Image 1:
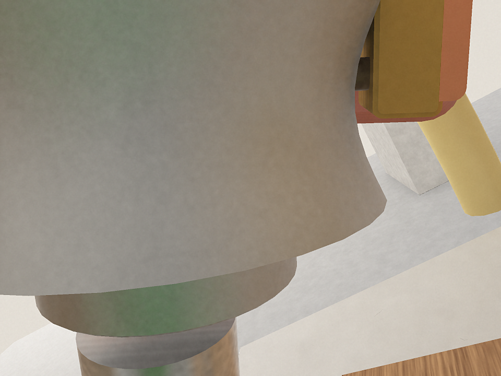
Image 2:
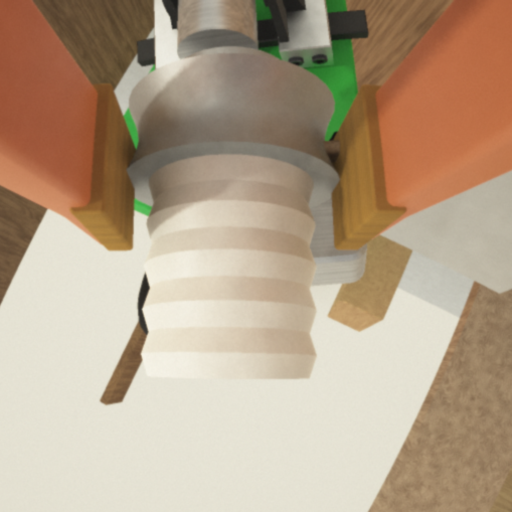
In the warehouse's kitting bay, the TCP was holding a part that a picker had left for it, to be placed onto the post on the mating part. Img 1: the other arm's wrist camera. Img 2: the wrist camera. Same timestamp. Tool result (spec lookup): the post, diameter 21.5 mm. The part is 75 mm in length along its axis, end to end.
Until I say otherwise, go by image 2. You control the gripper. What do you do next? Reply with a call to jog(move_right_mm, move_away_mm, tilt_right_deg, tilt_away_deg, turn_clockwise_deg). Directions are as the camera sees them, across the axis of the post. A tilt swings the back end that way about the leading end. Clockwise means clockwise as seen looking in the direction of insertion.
jog(-3.6, -1.6, 1, 2, 0)
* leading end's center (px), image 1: (173, 269)
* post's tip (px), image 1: (158, 317)
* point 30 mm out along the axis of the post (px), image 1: (134, 96)
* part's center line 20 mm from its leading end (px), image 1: (156, 112)
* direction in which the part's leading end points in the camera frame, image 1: [0.07, 0.98, 0.20]
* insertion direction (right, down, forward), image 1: [0.05, 0.97, 0.23]
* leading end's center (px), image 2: (231, 80)
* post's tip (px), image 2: (217, 52)
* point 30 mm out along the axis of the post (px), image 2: (218, 154)
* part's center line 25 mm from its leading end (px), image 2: (231, 167)
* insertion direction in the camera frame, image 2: [-0.01, -0.99, 0.13]
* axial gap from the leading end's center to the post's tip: 8.1 mm
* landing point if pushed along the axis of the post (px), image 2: (231, 55)
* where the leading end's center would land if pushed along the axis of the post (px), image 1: (179, 325)
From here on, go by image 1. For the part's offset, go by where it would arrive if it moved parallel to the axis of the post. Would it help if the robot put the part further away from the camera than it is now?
Yes
